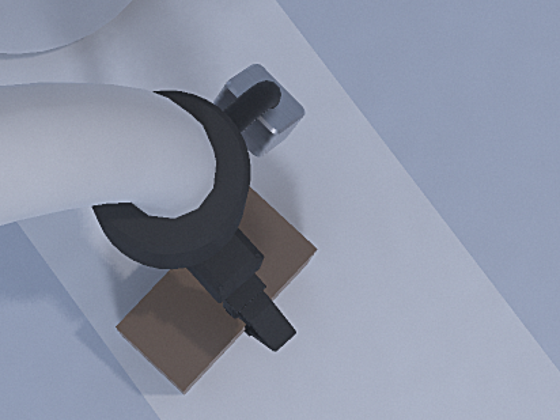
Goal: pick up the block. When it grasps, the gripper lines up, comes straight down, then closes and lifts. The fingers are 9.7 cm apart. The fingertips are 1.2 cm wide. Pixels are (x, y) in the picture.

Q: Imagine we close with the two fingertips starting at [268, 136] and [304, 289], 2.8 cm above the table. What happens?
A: A finger catches its edge, and pushes it aside.
